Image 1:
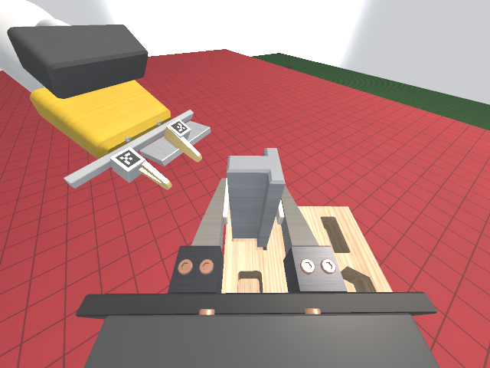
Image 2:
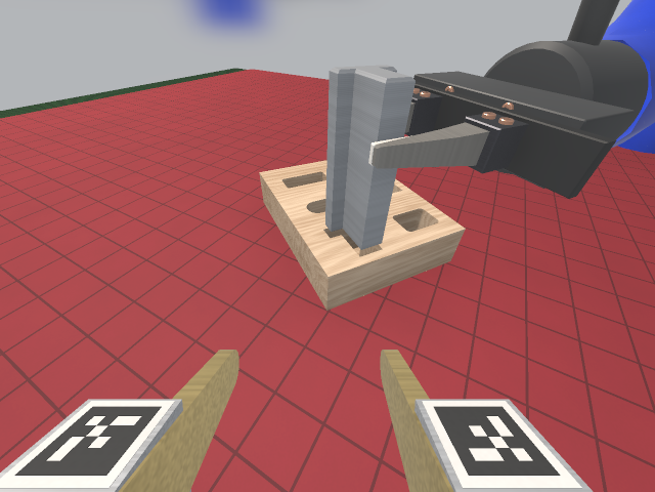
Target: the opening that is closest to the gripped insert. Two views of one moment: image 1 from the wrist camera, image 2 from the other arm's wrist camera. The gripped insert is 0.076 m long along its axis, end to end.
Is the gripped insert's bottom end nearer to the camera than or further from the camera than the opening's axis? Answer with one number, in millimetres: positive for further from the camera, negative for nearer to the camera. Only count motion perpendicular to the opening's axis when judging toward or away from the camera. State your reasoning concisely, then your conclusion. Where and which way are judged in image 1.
Image 1: tip at (248, 231), opening at (248, 233)
Image 2: tip at (357, 233), opening at (357, 237)
Let g be the gap along the axis, d the offset away from image 1's camera, and s the offset to the right in image 1
s ≈ 0.0 mm
In image 1 it looks 1.1 mm out along the axis: 0.43 g + 0.9 d = 1.1
In image 2 it looks 2.1 mm out along the axis: 0.78 g - 0.31 d + 0.54 s = 2.1
Solving: g = 2.7 mm, d = -0.1 mm
=> -0.1
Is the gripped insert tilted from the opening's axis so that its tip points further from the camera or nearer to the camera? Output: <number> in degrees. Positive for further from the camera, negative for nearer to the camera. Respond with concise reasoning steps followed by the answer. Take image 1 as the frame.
If it were straight, the gripped insert would be seen about 26° from end-on
It's seen about 26° from end-on
Its top leans 26 - 26 = 0°
=> 0
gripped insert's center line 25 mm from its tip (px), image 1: (250, 216)
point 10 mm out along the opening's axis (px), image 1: (249, 227)
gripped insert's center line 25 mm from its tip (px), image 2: (363, 193)
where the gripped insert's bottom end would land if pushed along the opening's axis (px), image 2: (357, 237)
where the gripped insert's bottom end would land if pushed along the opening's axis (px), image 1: (248, 233)
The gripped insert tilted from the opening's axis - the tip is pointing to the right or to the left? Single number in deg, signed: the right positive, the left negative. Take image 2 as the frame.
0
